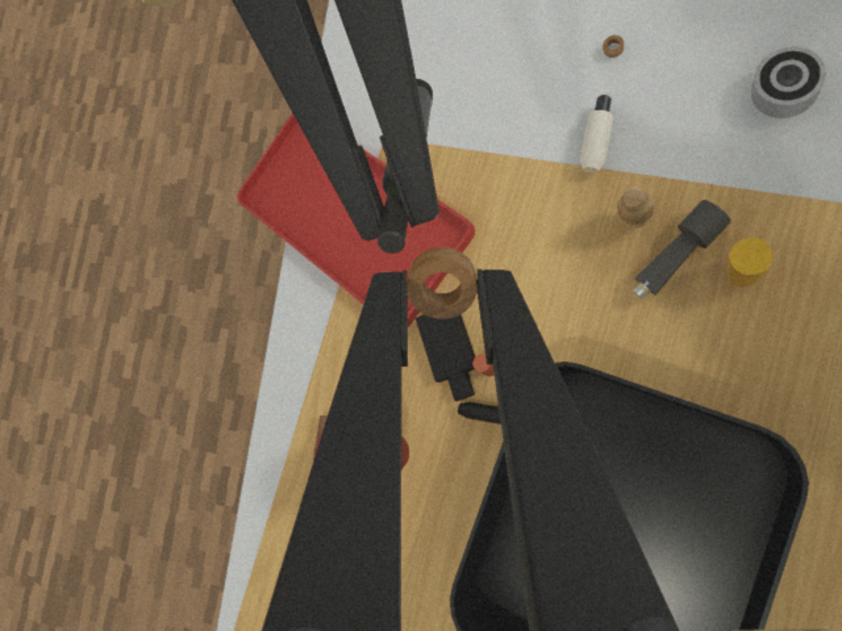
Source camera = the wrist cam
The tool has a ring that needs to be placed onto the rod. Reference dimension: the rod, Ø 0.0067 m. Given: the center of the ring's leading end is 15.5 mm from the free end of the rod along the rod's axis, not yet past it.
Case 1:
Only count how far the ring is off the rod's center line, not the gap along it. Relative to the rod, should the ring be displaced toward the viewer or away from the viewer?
Away from the viewer
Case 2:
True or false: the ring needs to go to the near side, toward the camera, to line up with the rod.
False
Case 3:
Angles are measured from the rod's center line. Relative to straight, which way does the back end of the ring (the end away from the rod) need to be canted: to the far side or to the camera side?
Far side
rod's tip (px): (391, 244)
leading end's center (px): (442, 276)
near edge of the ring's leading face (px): (446, 247)
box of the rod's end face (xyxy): [379, 234, 402, 253]
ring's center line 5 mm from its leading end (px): (441, 288)
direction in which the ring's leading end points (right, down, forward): [0.04, -0.54, 0.84]
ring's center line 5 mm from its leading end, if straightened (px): (441, 291)
